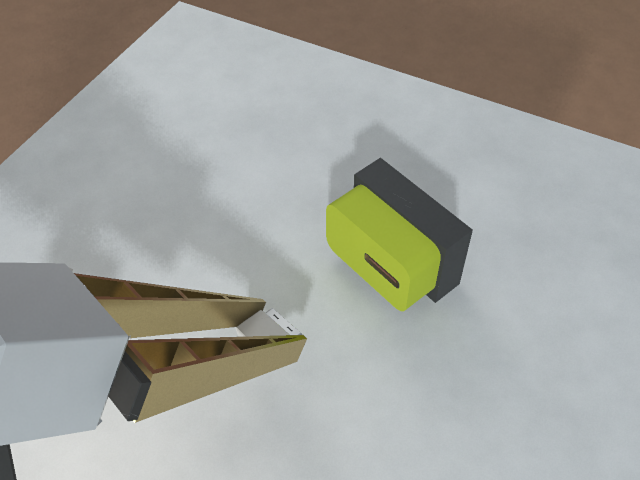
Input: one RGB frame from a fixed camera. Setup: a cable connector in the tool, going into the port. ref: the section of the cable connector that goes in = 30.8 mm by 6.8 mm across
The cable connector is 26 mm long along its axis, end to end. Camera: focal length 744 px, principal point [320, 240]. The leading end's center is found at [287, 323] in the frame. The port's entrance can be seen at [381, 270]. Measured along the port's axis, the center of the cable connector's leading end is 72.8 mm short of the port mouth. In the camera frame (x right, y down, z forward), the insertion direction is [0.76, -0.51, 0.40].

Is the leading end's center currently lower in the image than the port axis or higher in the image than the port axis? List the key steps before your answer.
Leading end at [287, 323], port at [381, 270]
Gap along the axis ≈ 72.8 mm
Pushed straight in, it lands at [375, 260]
Its miss has a component of 11.9 px up in the image
Scale that way ≈ 1.55 px/mm
Offset = 11.9 / 1.55 = 7.7 mm
So: Higher

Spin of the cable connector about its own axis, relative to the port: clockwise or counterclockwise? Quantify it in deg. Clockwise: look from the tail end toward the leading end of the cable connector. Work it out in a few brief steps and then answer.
Across its leading end, its midline runs from [272, 310] to [303, 337]
Matched to the port, that would run from [271, 307] to [303, 340]
So it's rolled about 10° counterclockwise
So: 10° counterclockwise

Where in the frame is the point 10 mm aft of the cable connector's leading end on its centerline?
[274, 332]

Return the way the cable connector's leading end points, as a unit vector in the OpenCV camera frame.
[0.76, -0.51, 0.40]
